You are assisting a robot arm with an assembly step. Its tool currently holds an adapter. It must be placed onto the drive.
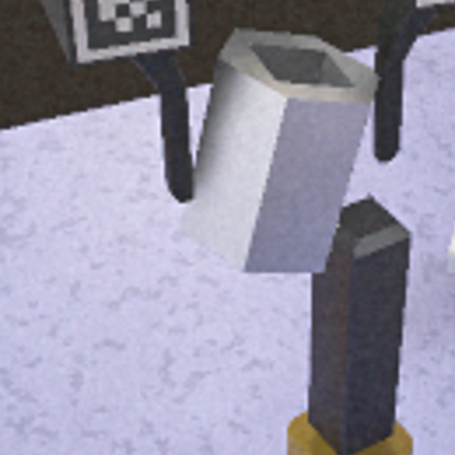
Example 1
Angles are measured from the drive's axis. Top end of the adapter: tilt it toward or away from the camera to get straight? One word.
toward
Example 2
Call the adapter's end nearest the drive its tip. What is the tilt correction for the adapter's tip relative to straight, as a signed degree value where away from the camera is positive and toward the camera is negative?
+11.1°
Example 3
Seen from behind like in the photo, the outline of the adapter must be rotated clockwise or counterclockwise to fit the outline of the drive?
counterclockwise
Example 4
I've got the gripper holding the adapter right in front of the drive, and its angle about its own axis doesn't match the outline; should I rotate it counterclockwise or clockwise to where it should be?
Rotate it 13.5° counterclockwise.
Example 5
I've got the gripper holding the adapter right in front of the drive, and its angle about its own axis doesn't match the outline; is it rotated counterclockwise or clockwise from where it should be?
It's rotated 13.5° clockwise from where it should be.
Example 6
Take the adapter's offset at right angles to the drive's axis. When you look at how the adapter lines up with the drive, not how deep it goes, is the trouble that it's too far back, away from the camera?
No
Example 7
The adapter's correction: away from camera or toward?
Away from the camera.
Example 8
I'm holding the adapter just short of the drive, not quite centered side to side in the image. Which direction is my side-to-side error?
Leftward.
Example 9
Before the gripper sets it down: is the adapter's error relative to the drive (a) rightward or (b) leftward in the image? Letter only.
b
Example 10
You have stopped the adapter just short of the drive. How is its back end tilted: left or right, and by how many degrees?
Right, 12.2°
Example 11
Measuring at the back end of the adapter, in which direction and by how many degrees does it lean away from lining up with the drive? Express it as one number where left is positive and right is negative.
-12.2°
